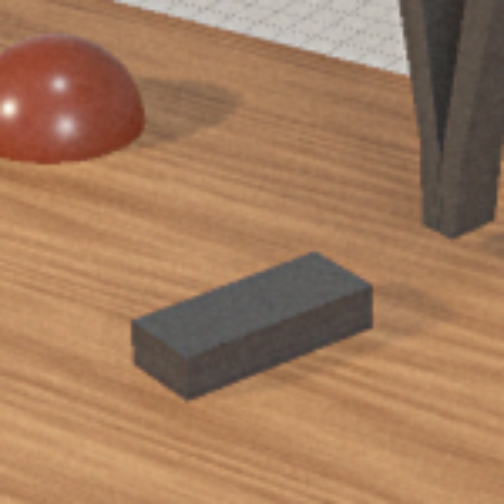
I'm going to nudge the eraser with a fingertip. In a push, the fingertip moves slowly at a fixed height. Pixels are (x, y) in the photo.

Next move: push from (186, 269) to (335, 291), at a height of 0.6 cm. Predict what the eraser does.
It slides, and turns clockwise by about 30° (seen from above).
